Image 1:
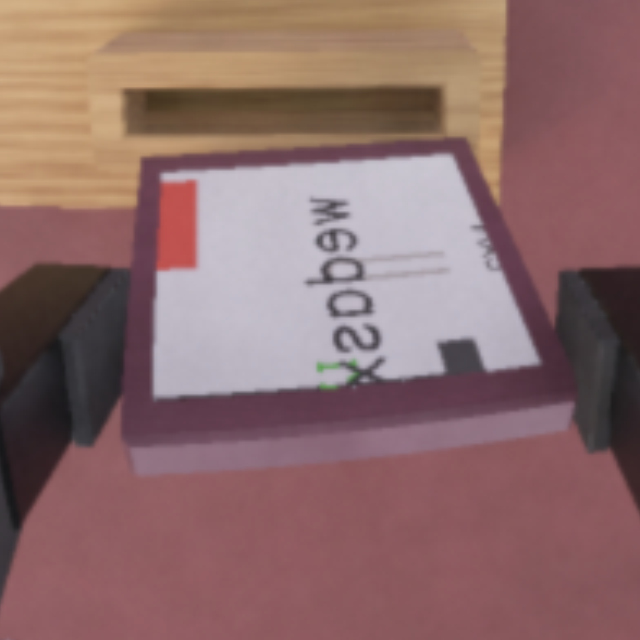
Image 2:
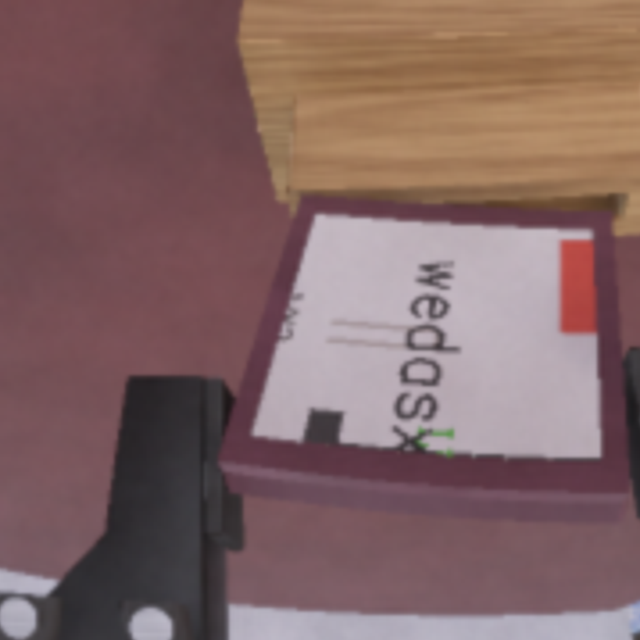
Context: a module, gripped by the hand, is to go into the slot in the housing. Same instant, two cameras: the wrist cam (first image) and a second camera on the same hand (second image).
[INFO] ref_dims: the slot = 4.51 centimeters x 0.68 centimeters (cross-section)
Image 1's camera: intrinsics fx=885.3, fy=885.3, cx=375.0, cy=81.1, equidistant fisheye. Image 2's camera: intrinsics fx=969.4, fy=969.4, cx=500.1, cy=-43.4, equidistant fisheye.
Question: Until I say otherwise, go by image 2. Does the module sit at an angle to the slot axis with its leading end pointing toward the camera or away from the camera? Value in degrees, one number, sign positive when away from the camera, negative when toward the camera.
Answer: 17
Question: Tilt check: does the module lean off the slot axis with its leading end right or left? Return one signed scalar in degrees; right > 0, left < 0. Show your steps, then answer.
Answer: Leading end at [455, 217]
30 mm back along its center line: [435, 377]
If it were straight, that would be at [469, 411]
The difference has a component of 29.2 px left
At about 8.1 px/mm, that's 29.2 / 8.1 = 3.6 mm
Its tail end leans asin(3.6 / 30) = 7° that way, so its leading end points right
So: 7
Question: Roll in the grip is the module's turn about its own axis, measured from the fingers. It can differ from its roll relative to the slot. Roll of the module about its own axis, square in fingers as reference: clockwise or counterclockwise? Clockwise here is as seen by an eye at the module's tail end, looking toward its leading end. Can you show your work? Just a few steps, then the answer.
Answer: Across its leading end, its midline runs from [309, 206] to [604, 223]
Square in the fingers, that would run from [310, 210] to [605, 220]
So it's rolled about 2° clockwise
So: Clockwise
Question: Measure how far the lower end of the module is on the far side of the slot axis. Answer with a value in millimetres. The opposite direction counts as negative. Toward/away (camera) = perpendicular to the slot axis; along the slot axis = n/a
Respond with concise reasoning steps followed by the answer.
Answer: Image 2: leading end at [455, 217], slot at [476, 215]
Image 1: leading end at [305, 162], slot at [282, 112]
Let g be the gap along the axis, d the offset away from image 2's camera, and s the offset to the right in image 2
s ≈ -3.0 mm
In image 2 it looks 0.0 mm out along the axis: 0.85 g + 0.53 d + 0.01 s = 0.0
In image 1 it looks 5.8 mm out along the axis: 0.26 g - 0.92 d + 0.3 s = 5.8
Solving: g = 3.9 mm, d = -6.2 mm
So: -6.2
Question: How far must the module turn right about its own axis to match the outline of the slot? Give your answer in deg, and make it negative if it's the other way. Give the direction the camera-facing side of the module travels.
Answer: 0
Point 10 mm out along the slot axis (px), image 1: [276, 132]
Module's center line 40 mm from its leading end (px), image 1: [346, 380]
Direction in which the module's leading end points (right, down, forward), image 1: [-0.17, -0.48, 0.86]
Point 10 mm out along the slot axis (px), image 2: [481, 272]
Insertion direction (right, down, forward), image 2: [-0.08, -0.68, 0.73]
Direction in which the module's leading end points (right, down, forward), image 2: [0.05, -0.44, 0.90]
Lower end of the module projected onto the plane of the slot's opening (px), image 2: [454, 194]
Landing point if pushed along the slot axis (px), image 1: [306, 153]
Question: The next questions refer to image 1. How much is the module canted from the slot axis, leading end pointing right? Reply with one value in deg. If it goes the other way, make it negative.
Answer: -11
